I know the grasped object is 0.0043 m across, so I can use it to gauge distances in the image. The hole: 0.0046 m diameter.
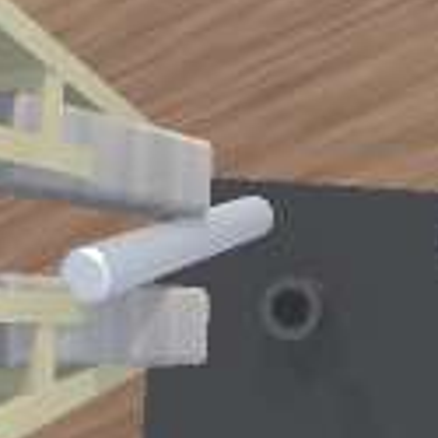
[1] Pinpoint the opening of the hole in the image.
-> (290, 308)
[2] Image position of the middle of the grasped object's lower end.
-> (254, 216)
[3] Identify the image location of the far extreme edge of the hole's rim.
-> (271, 305)
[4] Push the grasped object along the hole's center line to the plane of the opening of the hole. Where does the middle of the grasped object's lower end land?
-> (286, 224)
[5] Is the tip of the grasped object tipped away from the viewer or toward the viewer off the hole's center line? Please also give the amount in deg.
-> away, 3°
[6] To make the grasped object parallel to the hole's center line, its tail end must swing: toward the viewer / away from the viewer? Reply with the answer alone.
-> away
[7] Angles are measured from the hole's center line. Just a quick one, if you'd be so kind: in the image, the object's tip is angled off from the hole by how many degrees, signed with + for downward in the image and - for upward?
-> -11°
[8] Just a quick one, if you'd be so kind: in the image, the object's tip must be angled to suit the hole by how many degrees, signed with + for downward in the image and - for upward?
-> +11°
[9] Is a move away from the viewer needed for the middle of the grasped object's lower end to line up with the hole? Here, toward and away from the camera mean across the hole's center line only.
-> no
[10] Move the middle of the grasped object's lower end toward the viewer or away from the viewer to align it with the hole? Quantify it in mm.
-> toward, 2.3 mm
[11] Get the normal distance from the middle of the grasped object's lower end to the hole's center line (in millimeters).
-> 9.4 mm
